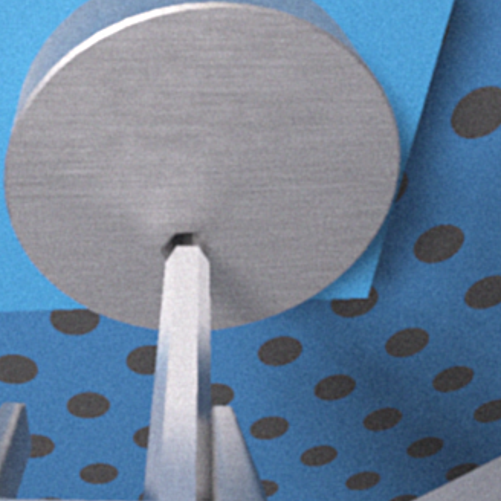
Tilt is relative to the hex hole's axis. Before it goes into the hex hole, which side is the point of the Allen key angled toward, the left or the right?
It's angled toward the right.
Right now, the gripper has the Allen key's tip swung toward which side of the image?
Right
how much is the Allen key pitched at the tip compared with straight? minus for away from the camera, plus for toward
-11.0°
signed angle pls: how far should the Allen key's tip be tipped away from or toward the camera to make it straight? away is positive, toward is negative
-11.0°
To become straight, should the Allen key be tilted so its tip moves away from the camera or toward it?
It should be tilted so its tip moves toward the camera.
